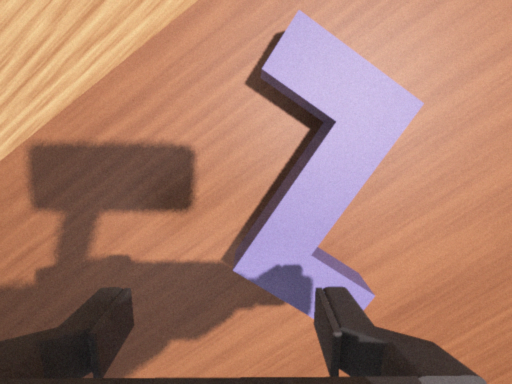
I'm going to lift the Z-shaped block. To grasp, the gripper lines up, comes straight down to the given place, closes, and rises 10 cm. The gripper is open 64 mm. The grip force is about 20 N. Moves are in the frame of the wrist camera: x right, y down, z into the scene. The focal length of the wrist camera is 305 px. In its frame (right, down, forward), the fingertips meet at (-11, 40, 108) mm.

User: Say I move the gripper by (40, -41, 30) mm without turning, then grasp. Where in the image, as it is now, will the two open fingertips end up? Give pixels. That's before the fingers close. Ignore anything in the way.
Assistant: (248, 191) and (390, 191)

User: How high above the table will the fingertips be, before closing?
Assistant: 19 mm

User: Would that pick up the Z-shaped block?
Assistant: Yes.
